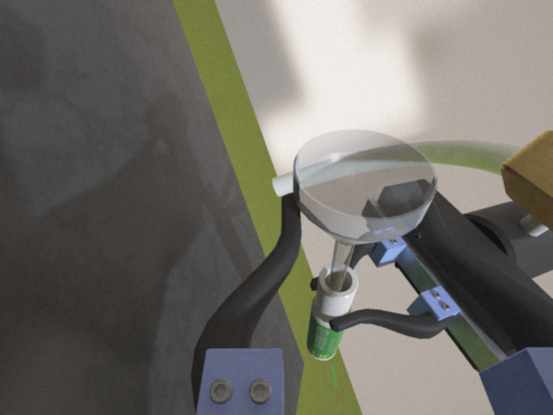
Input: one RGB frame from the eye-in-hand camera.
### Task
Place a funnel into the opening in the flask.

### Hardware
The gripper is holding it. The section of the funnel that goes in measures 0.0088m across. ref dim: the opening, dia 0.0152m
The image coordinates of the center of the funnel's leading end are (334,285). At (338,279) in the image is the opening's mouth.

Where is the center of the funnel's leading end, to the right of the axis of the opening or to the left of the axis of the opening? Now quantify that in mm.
1.0 mm left

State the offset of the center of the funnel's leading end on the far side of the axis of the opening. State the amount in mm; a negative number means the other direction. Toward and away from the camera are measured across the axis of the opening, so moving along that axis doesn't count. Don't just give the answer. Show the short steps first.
Tip at (334,285), opening at (338,279)
Gap along the axis ≈ 0.2 mm
Pushed straight in, it lands at (334,285)
Its miss has a component of 7.4 px nearer to the camera
Scale that way ≈ 1.65 px/mm
Offset = 7.4 / 1.65 = 4.5 mm
Final answer: -4.5

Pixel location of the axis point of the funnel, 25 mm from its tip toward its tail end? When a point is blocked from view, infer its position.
(341,259)

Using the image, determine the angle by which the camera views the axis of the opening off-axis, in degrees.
30

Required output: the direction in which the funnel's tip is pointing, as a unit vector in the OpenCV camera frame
[0.01, 0.68, 0.73]

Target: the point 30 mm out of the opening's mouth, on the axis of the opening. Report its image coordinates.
(346,247)
